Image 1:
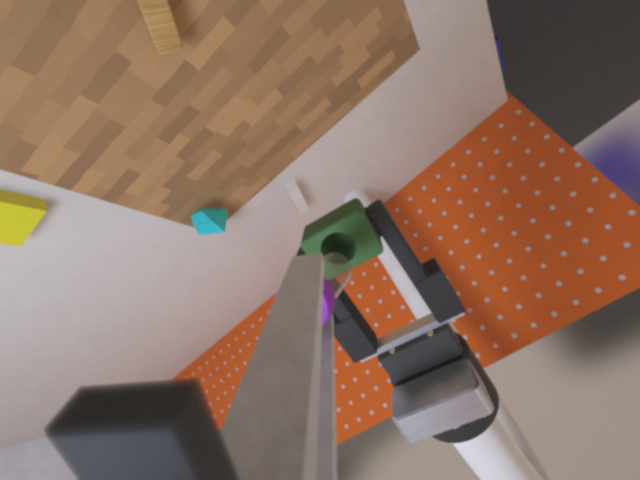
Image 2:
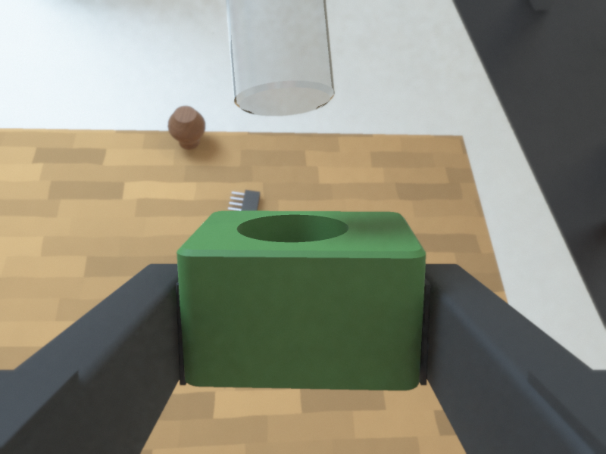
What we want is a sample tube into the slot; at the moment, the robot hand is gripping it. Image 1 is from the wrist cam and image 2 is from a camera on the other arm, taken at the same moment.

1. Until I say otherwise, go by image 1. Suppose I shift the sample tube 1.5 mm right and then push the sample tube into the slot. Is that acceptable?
Not yet. Tilt the sample tube's rear end 14.3 degrees right and 12.5 degrees farther from the camera, pivoting on its tip. Then make that move, and push it straight in.
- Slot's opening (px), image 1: [338, 248]
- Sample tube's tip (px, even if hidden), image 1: [335, 268]
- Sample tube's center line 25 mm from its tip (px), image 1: [324, 281]
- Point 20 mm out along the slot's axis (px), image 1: [338, 262]
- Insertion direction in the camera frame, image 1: [0.05, -0.42, 0.91]
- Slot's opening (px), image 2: [292, 227]
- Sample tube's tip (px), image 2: [284, 103]
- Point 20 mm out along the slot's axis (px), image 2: [292, 138]
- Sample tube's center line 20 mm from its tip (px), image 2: [276, 13]
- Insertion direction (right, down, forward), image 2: [0.00, 0.97, 0.24]
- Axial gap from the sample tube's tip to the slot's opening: 27.5 mm
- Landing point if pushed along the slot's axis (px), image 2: [286, 226]
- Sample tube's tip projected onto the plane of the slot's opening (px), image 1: [336, 249]
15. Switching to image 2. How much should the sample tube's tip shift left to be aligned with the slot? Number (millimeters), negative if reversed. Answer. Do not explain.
-1.5
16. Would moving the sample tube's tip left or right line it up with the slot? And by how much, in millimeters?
Right, 1.5 mm
